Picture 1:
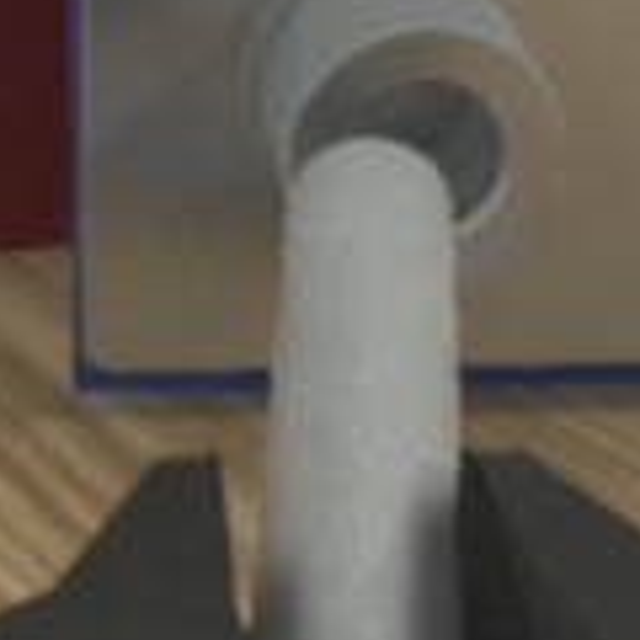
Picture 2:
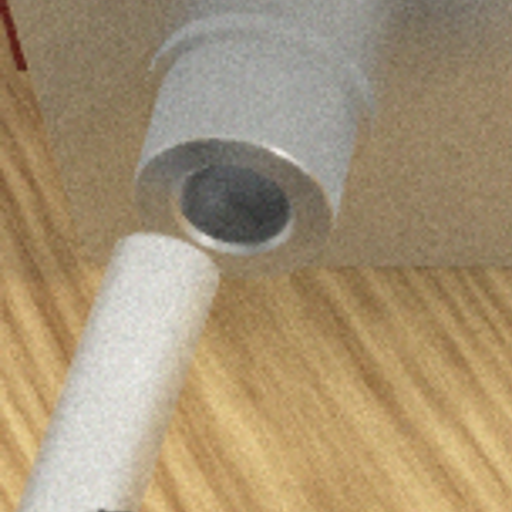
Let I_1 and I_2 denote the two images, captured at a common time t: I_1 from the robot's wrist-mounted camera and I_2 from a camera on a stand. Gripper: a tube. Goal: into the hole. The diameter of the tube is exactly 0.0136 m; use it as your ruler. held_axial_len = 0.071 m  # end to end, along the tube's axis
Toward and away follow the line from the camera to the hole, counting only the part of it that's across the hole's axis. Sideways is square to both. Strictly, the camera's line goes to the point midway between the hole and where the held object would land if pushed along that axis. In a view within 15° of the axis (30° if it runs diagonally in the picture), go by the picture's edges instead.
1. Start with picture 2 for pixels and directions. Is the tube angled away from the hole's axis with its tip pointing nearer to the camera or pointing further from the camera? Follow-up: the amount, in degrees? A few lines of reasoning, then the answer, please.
Tip at [166, 266]
30 mm back along its center line: [94, 464]
If it were straight, that would be at [117, 441]
The difference has a component of 31.7 px further from the camera
At about 5.36 px/mm, that's 31.7 / 5.36 = 5.9 mm
Its tail end leans asin(5.9 / 30) = 11° that way, so its tip points nearer to the camera
Answer: nearer, 11°
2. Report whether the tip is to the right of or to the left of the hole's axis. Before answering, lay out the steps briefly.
Tip at [166, 266], hole at [232, 210]
Gap along the axis ≈ 10.3 mm
Pushed straight in, it lands at [182, 209]
Its miss has a component of 49.0 px to the left
Scale that way ≈ 8.04 px/mm
Offset = 49.0 / 8.04 = 6.1 mm
Answer: left
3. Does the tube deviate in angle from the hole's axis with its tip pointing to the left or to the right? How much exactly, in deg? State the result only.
right, 4°
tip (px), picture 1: [368, 209]
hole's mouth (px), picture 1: [426, 164]
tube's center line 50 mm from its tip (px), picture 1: [356, 631]
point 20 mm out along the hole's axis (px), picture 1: [465, 258]
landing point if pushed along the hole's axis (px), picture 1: [353, 163]
